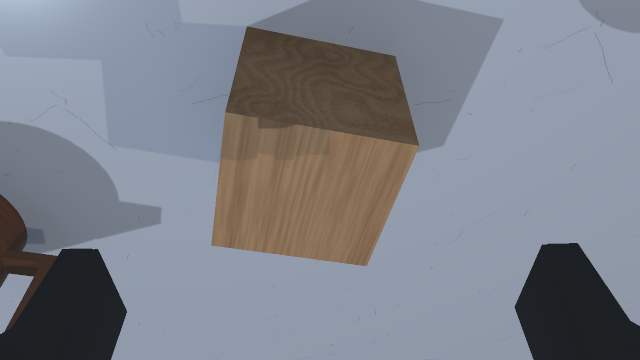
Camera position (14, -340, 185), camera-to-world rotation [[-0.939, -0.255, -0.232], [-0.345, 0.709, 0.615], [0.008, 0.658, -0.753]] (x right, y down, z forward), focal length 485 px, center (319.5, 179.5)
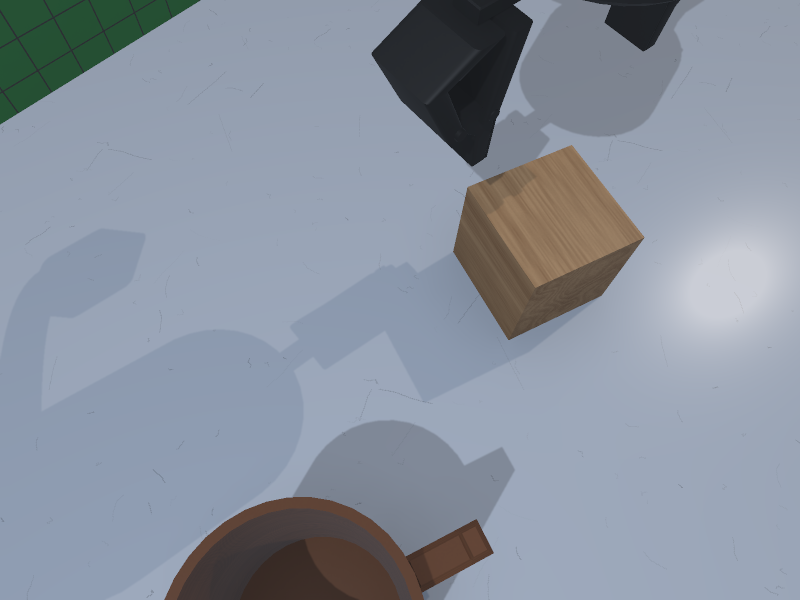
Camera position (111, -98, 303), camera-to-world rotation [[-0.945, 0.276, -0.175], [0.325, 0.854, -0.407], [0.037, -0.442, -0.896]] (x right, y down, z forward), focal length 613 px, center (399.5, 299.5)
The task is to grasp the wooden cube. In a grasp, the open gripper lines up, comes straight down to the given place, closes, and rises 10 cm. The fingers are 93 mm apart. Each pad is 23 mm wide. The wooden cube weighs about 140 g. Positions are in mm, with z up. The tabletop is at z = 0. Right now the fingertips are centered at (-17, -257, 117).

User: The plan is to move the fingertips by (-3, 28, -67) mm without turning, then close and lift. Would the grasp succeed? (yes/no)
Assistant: yes

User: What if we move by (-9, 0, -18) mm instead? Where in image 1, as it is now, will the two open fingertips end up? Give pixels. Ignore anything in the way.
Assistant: (172, 233) and (533, 229)
